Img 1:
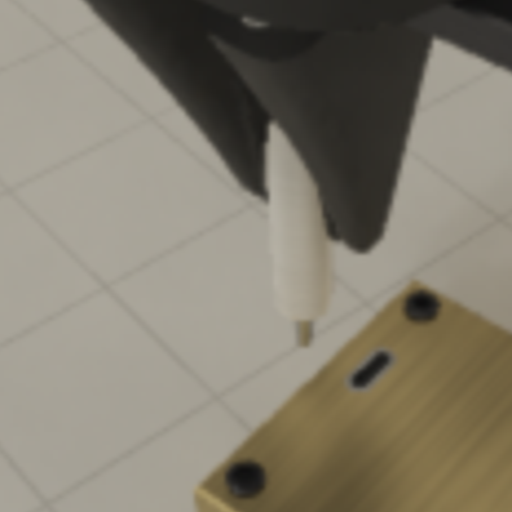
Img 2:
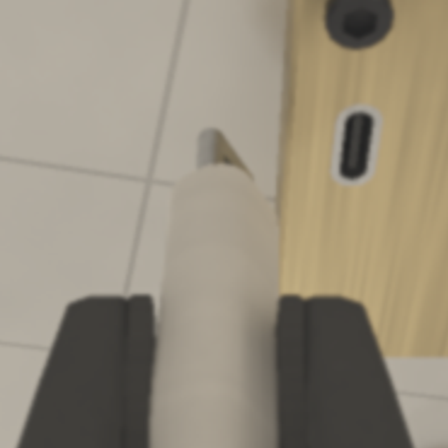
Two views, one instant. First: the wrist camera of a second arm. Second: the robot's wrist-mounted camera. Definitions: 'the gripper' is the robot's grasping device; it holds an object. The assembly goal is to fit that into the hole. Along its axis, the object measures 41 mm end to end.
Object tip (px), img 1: [306, 329]
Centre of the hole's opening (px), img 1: [370, 370]
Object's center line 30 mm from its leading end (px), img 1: [299, 176]
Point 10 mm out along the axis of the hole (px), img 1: [372, 326]
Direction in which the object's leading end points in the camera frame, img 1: [0.01, 0.64, 0.77]
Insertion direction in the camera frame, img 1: [0.00, 0.61, 0.79]
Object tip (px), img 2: [226, 157]
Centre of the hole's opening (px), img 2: [356, 146]
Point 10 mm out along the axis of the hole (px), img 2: [364, 219]
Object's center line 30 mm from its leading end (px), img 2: [215, 402]
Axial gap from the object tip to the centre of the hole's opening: 1.1 mm
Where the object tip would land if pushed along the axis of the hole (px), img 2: [226, 149]
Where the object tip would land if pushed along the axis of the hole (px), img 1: [306, 334]

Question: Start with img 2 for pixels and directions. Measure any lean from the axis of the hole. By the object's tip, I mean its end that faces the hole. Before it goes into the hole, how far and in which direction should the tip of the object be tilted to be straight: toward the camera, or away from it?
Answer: 2° toward the camera

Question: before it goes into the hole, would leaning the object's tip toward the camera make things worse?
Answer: no

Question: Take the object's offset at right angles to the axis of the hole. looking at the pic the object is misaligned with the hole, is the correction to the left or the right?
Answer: to the right

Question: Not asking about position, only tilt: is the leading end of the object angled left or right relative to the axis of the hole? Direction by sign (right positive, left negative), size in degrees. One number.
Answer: +2

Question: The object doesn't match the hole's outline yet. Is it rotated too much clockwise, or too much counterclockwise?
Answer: It's rotated too much counterclockwise.

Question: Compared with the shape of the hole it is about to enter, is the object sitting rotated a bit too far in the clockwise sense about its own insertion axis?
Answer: No

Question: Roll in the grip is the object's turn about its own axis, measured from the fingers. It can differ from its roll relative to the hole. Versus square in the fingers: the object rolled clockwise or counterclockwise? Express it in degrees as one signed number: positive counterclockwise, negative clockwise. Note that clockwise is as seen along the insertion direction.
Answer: +30
